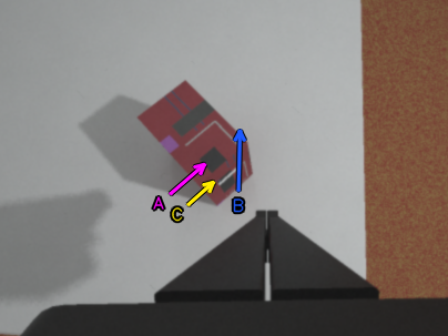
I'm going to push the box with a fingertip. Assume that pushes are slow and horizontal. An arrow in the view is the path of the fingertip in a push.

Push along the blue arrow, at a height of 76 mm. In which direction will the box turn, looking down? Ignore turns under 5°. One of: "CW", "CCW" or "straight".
CCW
